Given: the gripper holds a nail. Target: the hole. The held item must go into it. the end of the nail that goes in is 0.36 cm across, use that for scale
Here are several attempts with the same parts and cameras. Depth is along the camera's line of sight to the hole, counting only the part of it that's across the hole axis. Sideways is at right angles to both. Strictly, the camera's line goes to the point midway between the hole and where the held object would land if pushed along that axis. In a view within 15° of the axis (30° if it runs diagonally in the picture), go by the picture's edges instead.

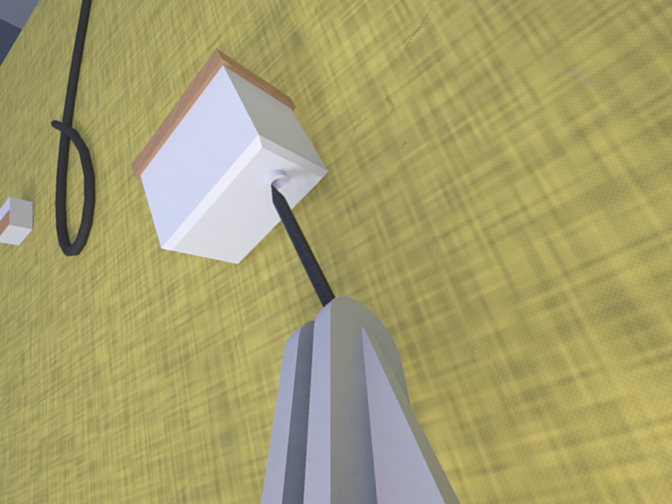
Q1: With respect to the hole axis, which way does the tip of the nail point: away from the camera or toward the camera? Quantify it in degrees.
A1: 0 degrees

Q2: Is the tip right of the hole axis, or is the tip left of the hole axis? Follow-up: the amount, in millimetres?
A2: 1.7 mm left

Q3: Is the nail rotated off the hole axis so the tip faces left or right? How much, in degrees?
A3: 0 degrees

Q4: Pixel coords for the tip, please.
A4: x=271, y=185

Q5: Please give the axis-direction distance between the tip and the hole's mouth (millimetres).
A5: 2.1

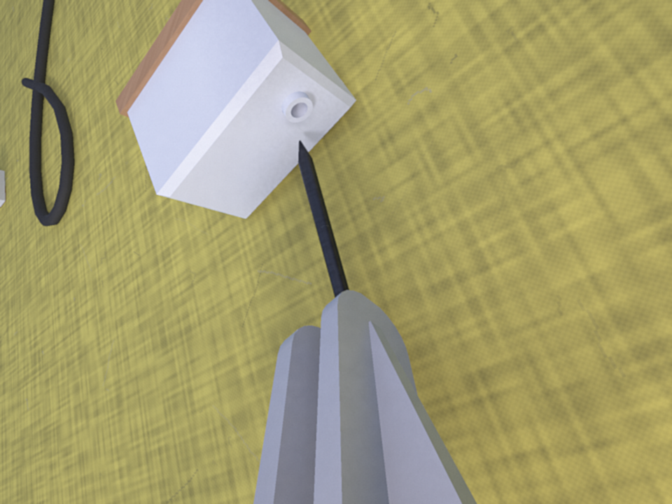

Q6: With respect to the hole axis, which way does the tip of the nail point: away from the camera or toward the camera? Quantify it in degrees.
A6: 12 degrees toward

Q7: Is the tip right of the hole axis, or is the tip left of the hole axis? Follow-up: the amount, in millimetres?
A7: 3.7 mm left

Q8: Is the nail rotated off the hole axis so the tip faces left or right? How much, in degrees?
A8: 15 degrees right

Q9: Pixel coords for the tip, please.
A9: x=299, y=140

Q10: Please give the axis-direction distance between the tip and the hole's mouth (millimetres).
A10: 0.8

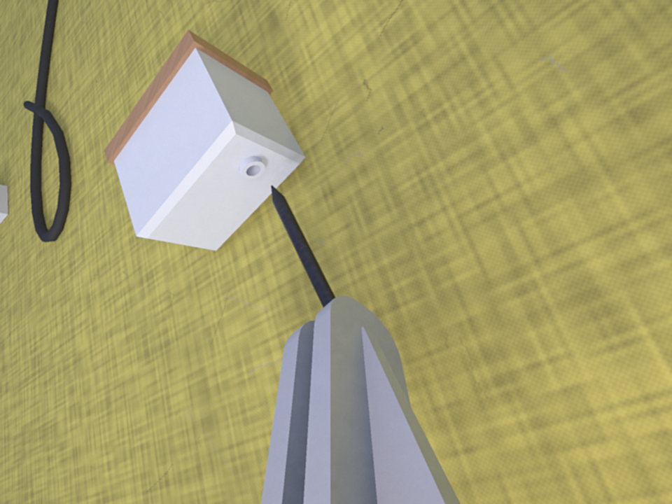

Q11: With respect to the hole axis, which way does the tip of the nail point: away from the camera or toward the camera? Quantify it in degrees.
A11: 3 degrees away

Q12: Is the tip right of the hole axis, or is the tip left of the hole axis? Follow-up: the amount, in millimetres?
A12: 2.6 mm right

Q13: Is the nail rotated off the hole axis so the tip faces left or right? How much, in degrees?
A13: 1 degree right

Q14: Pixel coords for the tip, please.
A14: x=271, y=185

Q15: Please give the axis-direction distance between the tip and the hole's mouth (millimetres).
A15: 6.7

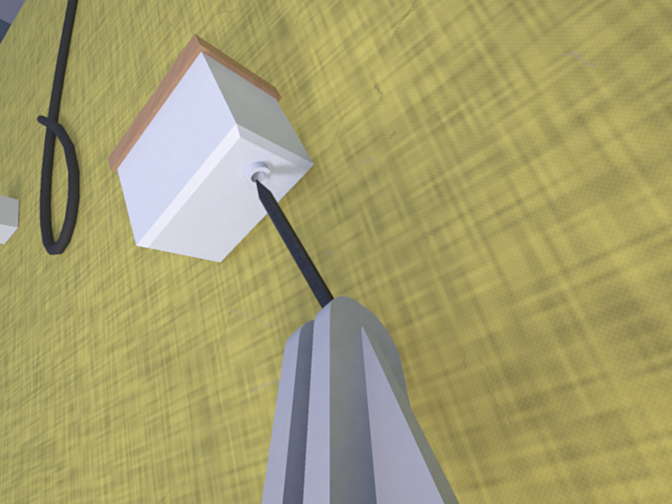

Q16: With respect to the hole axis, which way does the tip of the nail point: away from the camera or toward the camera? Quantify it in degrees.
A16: 7 degrees toward

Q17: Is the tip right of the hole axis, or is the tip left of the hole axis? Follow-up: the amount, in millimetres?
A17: 0.9 mm left

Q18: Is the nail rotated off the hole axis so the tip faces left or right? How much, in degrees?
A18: 4 degrees left

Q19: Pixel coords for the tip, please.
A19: x=256, y=180

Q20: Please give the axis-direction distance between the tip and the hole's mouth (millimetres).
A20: 1.4

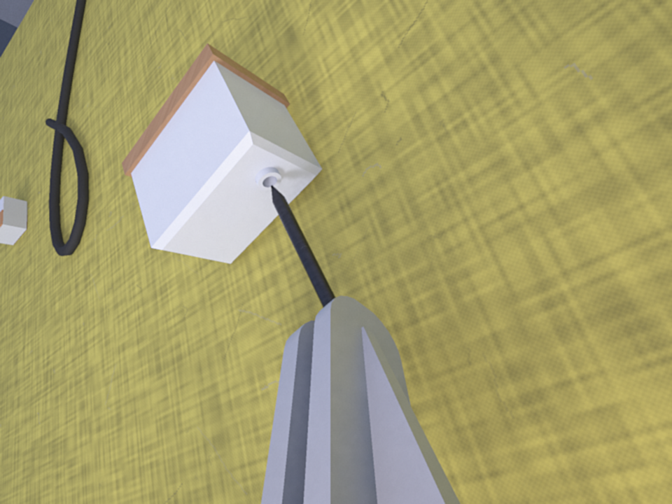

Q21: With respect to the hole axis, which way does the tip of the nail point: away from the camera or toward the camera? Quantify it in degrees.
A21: 0 degrees

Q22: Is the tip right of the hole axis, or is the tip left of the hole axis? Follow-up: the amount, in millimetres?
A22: 0.0 mm

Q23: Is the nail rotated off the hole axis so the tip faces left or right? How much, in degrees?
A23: 0 degrees

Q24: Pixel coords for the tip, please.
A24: x=271, y=185

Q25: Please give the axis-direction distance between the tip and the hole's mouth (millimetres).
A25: 1.6

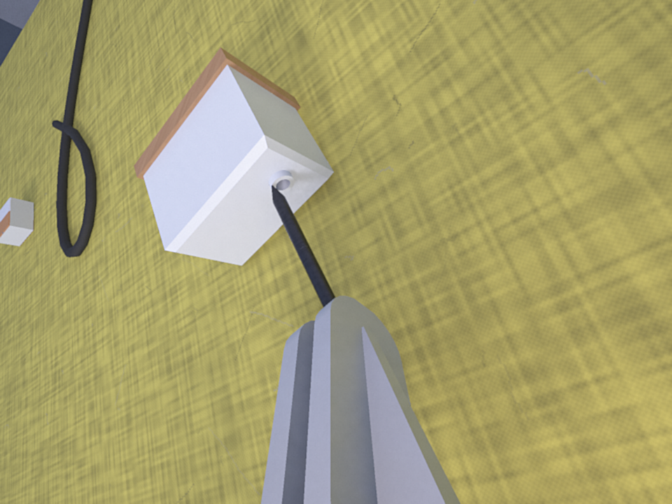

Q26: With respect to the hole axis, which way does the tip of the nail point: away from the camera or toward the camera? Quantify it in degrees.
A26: 0 degrees

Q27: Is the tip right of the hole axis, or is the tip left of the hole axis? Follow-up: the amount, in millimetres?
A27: 2.8 mm left

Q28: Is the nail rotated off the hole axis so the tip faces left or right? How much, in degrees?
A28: 0 degrees

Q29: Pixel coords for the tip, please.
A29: x=272, y=185

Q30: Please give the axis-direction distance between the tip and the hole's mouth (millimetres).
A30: 0.2

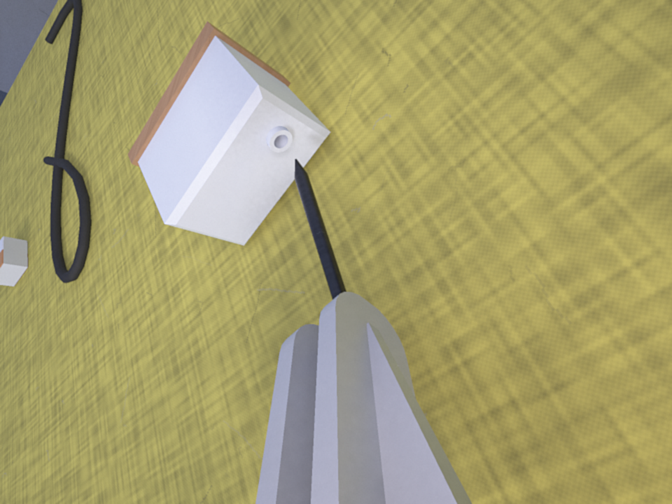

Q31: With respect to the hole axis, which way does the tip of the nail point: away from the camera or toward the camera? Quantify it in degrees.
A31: 9 degrees toward

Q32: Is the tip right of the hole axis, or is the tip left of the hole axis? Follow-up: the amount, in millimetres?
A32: 0.1 mm right

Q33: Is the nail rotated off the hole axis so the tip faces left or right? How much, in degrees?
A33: 17 degrees right

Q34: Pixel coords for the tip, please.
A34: x=295, y=159

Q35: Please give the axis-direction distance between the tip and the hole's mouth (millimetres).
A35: 8.8
